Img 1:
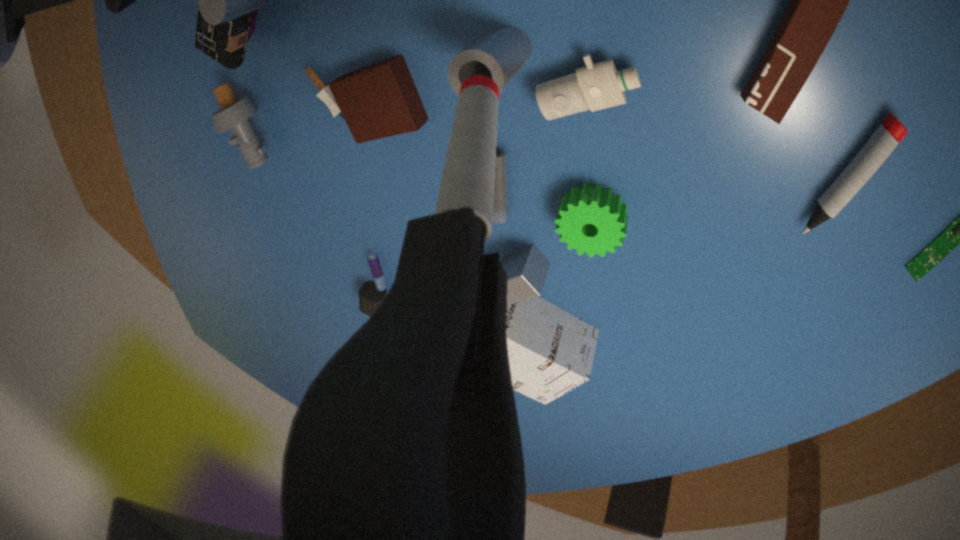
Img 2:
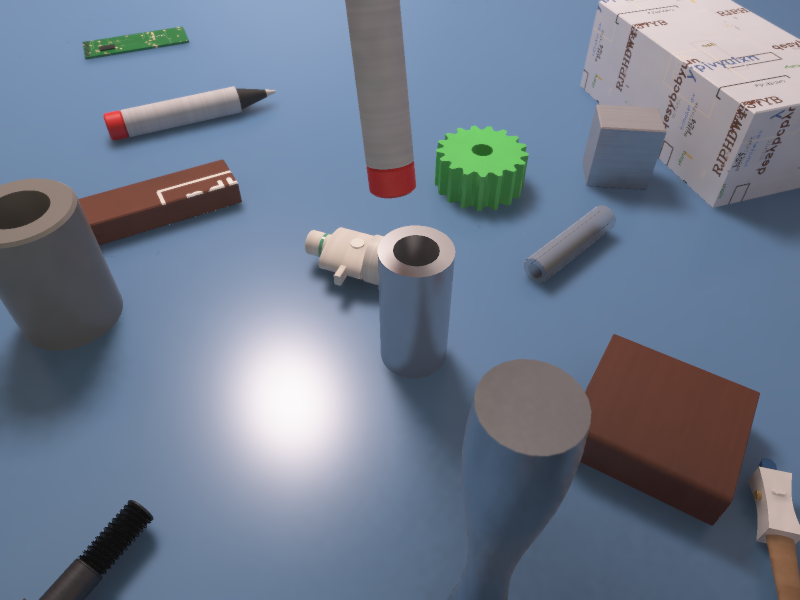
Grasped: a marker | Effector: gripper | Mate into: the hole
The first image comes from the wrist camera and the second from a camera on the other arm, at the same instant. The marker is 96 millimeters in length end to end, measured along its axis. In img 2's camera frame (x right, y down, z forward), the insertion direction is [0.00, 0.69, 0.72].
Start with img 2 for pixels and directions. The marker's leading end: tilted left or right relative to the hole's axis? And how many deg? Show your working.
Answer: Leading end at (393, 190)
50 mm back along its center line: (374, 19)
If it were straight, that would be at (392, 33)
The difference has a component of 19.3 px left
At about 3.73 px/mm, that's 19.3 / 3.73 = 5.2 mm
Its back end leans asin(5.2 / 50) = 6° that way, so its leading end points right
Answer: 6° right

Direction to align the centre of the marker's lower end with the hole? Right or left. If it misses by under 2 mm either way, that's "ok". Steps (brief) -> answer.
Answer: Leading end at (393, 190), hole at (416, 250)
Gap along the axis ≈ 20.2 mm
Pushed straight in, it lands at (393, 239)
Its miss has a component of 23.1 px left
Scale that way ≈ 2.98 px/mm
Offset = 23.1 / 2.98 = 7.8 mm
Answer: Right

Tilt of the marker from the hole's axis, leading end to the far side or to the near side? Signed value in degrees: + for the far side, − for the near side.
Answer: -16

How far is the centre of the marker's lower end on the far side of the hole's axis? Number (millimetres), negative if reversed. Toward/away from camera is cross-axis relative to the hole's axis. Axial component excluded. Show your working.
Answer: Img 2: leading end at (393, 190), hole at (416, 250)
Img 1: leading end at (479, 90), hole at (475, 77)
Let g be the gap along the axis, d the offset away from img 2's camera, and s the offset to the right in img 2
s ≈ -7.8 mm
In img 2 it looks 18.6 mm out along the axis: 0.75 g + 0.66 d + 0.02 s = 18.6
In img 1 it looks 5.1 mm across the axis (right is positive): 1.0 d + 0.04 s = 5.1
Solving: g = 20.2 mm, d = 5.4 mm
Answer: 5.4
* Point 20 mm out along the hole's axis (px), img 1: (457, 93)
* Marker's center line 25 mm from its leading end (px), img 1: (475, 124)
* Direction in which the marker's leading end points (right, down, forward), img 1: [0.06, -0.80, 0.60]
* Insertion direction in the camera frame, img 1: [0.33, -0.70, 0.64]
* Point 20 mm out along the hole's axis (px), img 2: (417, 202)
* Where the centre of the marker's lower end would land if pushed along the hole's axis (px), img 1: (495, 74)
